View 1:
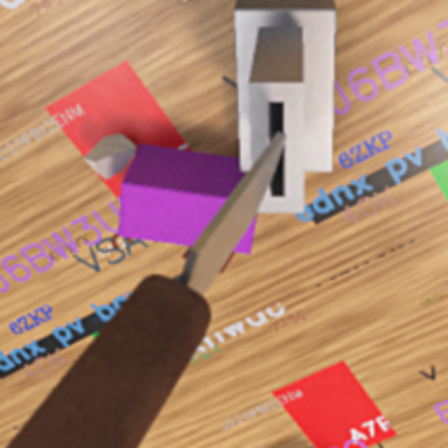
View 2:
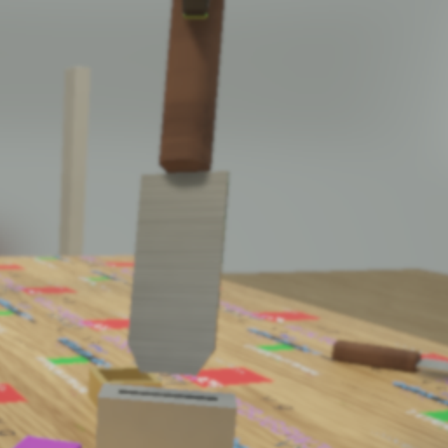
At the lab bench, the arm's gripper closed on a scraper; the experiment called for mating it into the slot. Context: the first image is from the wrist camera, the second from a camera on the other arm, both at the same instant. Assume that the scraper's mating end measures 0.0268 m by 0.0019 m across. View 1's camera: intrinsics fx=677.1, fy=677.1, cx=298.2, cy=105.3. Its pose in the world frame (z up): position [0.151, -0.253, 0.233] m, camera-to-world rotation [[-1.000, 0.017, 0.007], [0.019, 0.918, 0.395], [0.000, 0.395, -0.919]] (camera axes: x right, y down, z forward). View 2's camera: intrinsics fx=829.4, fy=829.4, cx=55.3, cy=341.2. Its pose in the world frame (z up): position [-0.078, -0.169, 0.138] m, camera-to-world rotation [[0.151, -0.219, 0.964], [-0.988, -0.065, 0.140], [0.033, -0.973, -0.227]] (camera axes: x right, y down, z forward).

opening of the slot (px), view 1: [277, 150]
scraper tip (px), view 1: [275, 162]
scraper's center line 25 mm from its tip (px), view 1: [242, 210]
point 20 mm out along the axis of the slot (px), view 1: [274, 187]
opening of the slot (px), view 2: [167, 395]
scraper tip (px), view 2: [168, 374]
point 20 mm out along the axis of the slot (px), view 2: [171, 328]
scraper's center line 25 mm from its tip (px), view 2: [175, 289]
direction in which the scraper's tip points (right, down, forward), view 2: [-0.09, 0.99, -0.05]
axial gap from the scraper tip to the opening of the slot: 6 mm
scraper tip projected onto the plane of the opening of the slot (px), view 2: [166, 395]
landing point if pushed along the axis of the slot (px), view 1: [276, 151]

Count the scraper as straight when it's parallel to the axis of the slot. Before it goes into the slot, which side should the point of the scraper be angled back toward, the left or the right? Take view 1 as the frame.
It should be angled back toward the left.

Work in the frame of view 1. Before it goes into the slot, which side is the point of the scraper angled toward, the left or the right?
It's angled toward the right.

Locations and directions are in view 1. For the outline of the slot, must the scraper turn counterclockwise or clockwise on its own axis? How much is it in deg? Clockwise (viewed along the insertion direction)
counterclockwise, 19°
